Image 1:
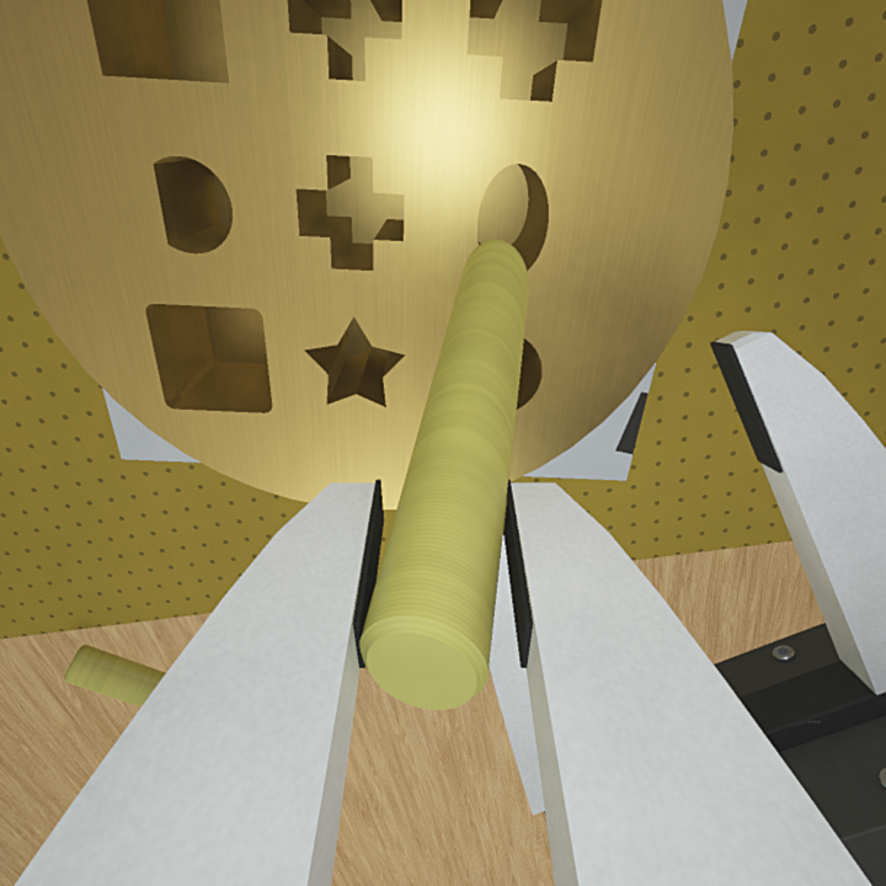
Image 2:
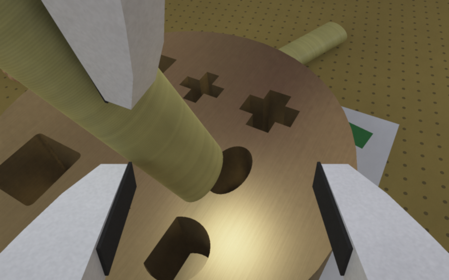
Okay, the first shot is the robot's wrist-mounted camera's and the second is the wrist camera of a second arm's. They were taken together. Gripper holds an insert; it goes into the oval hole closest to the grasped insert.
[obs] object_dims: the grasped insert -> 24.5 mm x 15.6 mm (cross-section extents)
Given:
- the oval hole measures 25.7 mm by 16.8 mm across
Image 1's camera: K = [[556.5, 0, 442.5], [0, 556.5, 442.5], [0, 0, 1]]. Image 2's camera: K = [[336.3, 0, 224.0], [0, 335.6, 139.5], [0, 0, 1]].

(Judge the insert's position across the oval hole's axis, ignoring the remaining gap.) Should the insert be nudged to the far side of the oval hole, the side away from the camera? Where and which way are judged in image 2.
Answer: Yes

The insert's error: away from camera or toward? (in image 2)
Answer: Toward the camera.

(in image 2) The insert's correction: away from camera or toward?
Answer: Away from the camera.

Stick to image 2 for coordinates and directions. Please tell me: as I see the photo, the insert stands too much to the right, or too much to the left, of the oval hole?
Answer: Too much to the left

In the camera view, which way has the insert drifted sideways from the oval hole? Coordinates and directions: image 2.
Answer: To the left

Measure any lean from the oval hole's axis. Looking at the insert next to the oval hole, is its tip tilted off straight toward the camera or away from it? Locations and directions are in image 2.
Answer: Its tip is tilted off away from the camera.

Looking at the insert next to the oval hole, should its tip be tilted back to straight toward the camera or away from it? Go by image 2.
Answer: Its tip should be tilted back toward the camera.

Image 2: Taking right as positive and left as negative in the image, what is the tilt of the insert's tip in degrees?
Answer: 17°

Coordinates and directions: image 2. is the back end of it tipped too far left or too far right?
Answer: left

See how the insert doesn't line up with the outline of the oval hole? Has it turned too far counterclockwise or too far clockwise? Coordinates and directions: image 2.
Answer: counterclockwise

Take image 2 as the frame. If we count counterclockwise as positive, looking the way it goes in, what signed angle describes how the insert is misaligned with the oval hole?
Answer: 3°

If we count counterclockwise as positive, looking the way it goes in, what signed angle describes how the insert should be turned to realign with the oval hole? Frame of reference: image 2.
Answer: -3°
